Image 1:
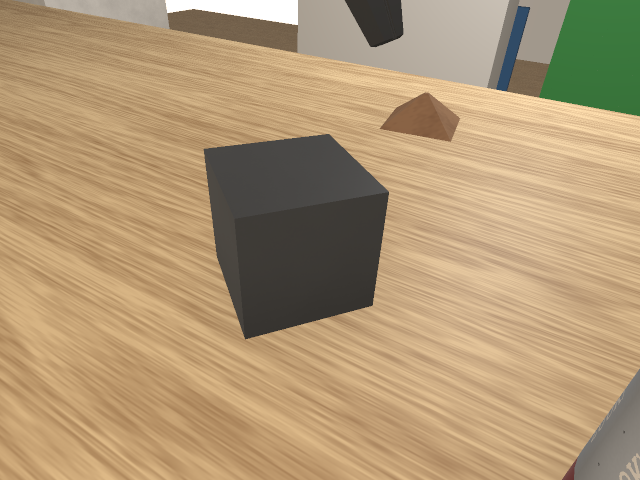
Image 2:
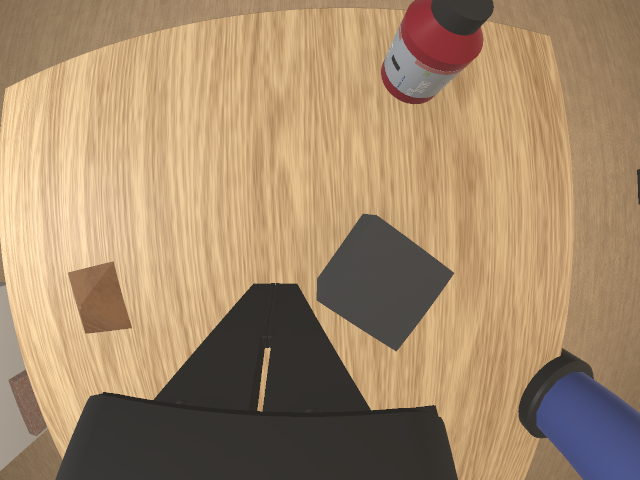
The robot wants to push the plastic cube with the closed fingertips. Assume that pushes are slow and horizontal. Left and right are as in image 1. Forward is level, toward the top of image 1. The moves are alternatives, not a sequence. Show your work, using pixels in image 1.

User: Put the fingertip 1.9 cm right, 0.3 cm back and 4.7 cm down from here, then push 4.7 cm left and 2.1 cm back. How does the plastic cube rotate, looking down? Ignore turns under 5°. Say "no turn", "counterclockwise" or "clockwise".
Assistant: Center of mass: (290, 229)
Path: (415, 150) to (316, 165)
Looking along the push, its line passes 1.3 cm right of the center of mass.
Pushing on the right turns it counterclockwise.
Answer: counterclockwise

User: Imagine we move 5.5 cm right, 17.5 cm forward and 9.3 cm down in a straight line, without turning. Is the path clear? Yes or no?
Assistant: Path of the gripper's tip: (388, 42) to (412, 116)
Height above the table: 9.7 cm to 0.4 cm
After 17.7 cm, a finger hits the wooden pyramid at (410, 107).
Answer: No

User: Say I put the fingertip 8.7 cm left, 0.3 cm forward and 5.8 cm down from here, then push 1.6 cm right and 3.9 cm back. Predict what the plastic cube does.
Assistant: Center of mass: (290, 229)
Path: (200, 158) to (217, 199)
Looking along the push, its line passes 2.7 cm right of the center of mass.
Pushing on the right turns it counterclockwise.
Answer: It slides, and turns counterclockwise by about 15° (seen from above).
